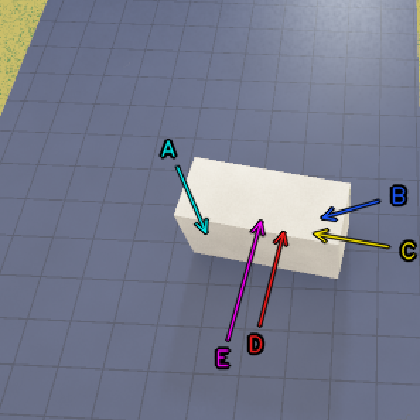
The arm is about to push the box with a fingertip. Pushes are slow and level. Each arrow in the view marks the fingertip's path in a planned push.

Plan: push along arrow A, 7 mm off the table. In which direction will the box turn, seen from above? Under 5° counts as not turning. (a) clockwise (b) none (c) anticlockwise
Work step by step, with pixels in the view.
The push goes from [177, 167] to [205, 232].
In the view, it goes mostly down.
The center of mass is at [268, 219]. Projected to the push's height, it's at [271, 231].
The push's line passes left of the center of mass.
Pushing down, left of the center of mass, turns it counterclockwise.
Answer: c
